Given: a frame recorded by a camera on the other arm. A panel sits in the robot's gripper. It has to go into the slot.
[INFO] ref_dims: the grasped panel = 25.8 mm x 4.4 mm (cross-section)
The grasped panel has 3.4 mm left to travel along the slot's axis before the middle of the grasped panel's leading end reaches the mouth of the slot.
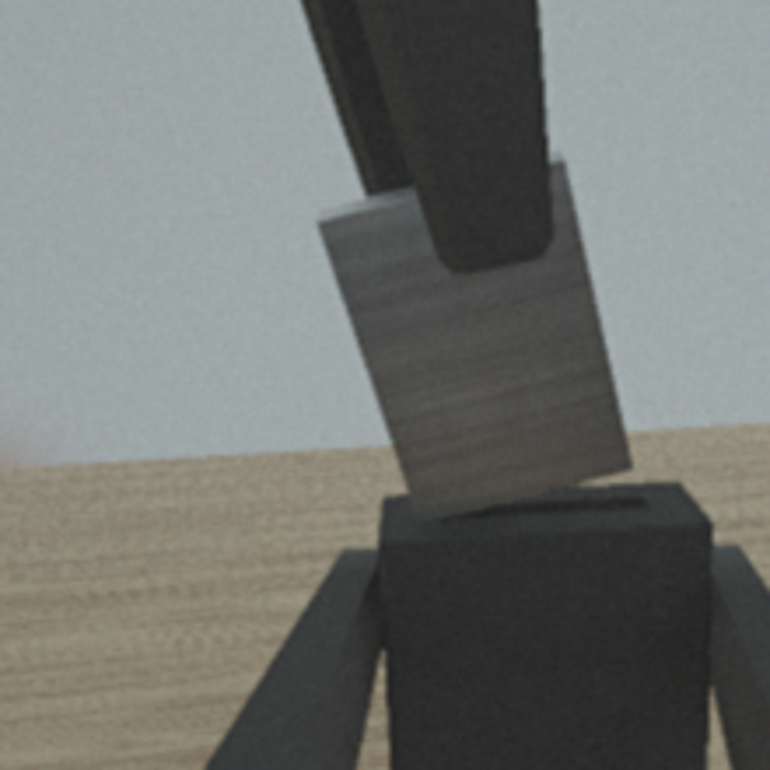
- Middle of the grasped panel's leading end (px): [525, 488]
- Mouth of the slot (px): [541, 507]
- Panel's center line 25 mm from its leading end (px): [470, 294]
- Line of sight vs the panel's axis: 60°
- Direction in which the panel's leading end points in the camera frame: [0.22, 0.86, 0.45]
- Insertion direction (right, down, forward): [0.01, 0.97, 0.22]
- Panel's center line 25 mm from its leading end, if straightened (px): [521, 275]
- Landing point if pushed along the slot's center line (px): [526, 516]

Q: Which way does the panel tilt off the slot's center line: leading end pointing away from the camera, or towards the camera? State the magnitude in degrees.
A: Away, 14°

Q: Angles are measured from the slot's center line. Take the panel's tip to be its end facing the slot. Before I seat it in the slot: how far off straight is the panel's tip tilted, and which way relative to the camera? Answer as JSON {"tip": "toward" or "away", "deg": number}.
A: {"tip": "away", "deg": 14}

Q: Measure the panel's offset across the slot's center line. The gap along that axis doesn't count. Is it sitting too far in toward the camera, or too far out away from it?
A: Too far in toward the camera

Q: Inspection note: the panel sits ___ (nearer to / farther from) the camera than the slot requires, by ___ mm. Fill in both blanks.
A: Nearer to, 3.2 mm

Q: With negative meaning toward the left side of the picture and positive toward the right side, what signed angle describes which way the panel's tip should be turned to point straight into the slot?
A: -12°

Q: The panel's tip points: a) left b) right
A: b

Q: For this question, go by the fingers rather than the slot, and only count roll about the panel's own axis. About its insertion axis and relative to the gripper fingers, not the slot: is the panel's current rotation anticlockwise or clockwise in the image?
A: clockwise

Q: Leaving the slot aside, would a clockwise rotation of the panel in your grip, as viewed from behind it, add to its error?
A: Yes
